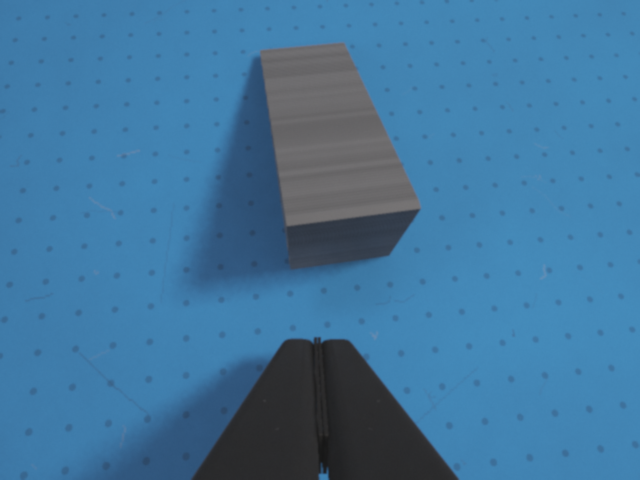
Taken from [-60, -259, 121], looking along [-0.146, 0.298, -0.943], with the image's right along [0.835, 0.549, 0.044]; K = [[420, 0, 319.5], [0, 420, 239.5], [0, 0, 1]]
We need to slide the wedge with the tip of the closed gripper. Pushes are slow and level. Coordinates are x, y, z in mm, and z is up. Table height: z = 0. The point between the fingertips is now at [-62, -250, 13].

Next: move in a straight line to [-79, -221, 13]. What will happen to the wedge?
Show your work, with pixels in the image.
The push goes from [316, 351] to [320, 224].
In the image, it goes mostly up.
The center of mass is at [327, 158].
The push's line passes through the center of mass.
Pushing up, through the center of mass, slides it with almost no turn.
Answer: It slides along with almost no turn.
